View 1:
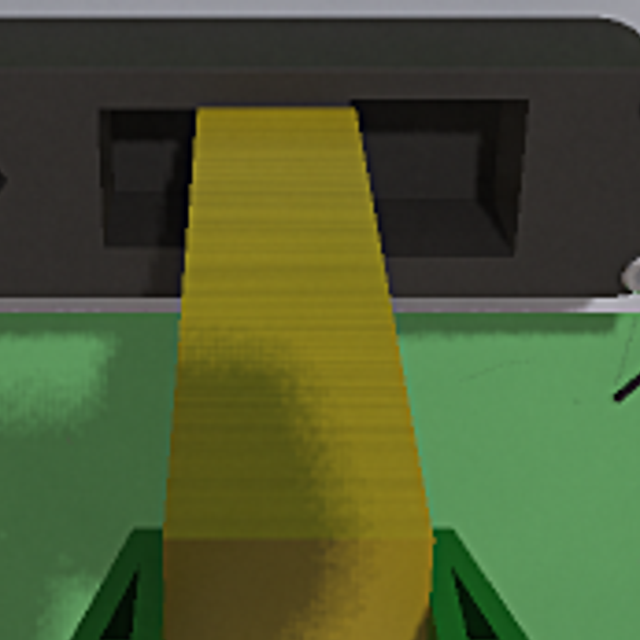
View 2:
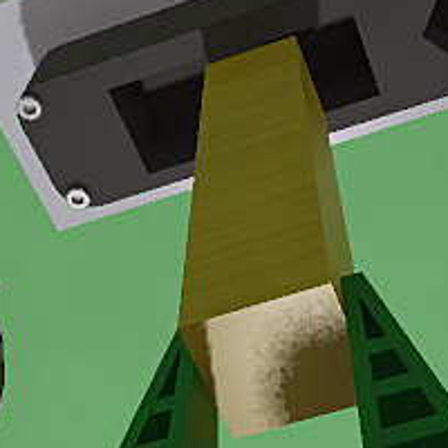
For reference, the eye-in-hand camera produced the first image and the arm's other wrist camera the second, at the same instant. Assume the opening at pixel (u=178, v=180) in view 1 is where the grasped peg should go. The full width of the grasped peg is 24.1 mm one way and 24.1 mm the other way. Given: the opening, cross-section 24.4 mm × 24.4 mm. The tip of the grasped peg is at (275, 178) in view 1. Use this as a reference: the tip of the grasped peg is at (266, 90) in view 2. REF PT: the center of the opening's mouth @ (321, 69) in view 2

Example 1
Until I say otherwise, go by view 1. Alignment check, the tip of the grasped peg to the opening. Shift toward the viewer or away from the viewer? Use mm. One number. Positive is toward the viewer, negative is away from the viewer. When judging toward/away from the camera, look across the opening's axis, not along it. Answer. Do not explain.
-1
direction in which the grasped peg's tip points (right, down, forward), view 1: [0.00, -0.41, 0.91]
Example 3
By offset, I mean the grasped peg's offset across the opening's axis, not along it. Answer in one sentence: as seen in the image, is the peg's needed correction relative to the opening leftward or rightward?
Its needed correction is leftward.
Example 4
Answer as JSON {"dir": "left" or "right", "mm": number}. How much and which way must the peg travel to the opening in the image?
{"dir": "left", "mm": 15}
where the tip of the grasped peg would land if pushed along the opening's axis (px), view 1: (275, 177)
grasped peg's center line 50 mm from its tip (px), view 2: (271, 199)
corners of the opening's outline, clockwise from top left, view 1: (97, 109), (256, 109), (255, 248), (103, 248)
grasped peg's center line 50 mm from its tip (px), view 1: (283, 362)
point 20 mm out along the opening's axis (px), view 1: (172, 242)
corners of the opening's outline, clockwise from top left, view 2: (260, 44), (352, 13), (380, 95), (291, 123)
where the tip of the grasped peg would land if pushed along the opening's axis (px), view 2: (266, 90)
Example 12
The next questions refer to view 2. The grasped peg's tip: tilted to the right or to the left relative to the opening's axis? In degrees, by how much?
0 deg
